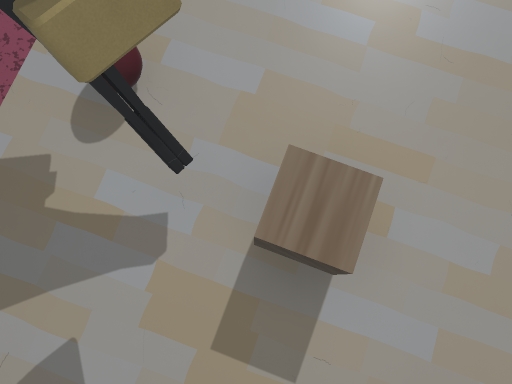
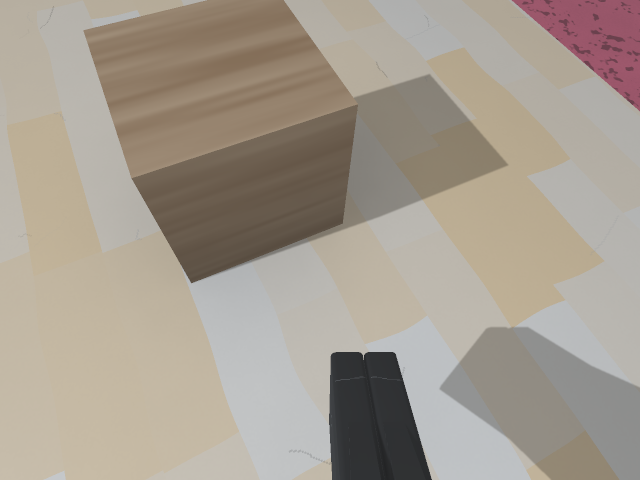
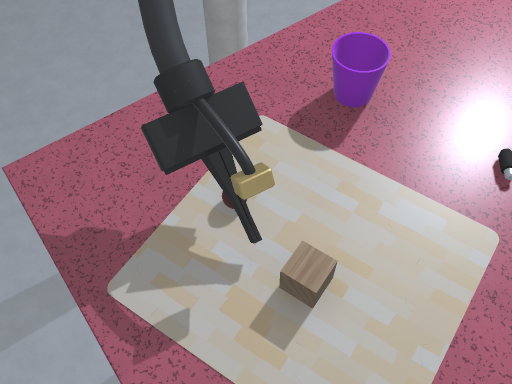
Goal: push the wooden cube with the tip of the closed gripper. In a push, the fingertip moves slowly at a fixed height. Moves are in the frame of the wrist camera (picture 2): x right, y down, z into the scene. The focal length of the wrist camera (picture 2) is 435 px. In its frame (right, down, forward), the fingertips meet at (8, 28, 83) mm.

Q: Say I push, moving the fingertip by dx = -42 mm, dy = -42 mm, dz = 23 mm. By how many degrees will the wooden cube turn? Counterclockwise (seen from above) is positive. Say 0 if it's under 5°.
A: -20

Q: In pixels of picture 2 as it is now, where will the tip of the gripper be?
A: (181, 185)

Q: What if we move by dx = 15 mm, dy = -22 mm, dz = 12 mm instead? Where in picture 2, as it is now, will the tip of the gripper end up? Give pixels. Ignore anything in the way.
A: (423, 268)
